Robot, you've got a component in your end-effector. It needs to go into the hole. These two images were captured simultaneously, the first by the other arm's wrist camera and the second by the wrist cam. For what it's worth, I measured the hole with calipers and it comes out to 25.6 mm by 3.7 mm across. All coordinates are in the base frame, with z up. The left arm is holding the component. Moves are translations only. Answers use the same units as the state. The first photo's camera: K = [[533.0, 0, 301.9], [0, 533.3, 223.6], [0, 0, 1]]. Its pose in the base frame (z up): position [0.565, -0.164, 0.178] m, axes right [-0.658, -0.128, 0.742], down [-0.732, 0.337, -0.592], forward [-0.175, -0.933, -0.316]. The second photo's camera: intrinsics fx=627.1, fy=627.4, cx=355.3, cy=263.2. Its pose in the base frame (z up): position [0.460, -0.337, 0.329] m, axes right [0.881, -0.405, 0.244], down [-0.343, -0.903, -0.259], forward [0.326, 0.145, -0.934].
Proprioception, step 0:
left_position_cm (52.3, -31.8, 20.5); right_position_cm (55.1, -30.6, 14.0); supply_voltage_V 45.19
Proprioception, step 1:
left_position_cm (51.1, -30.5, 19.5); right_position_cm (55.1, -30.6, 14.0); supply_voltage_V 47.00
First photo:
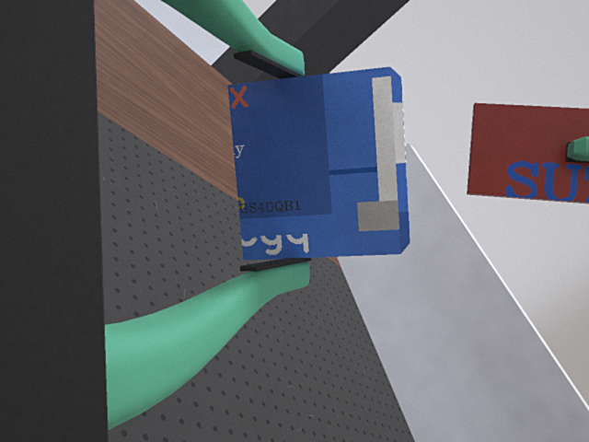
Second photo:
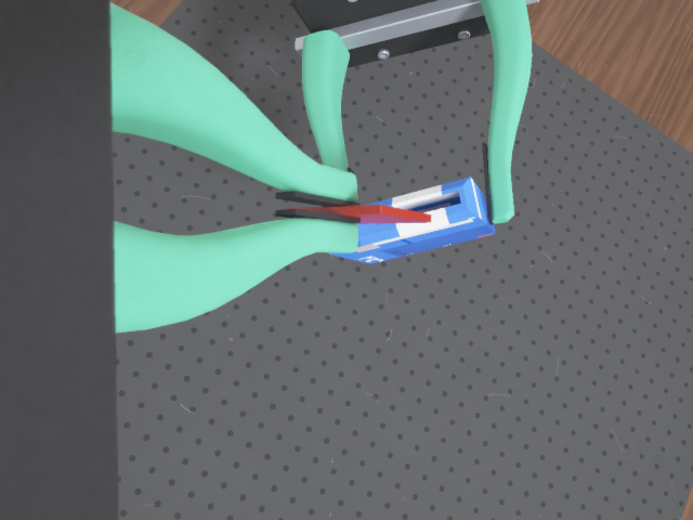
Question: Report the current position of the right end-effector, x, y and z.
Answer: (55.1, -30.6, 14.0)
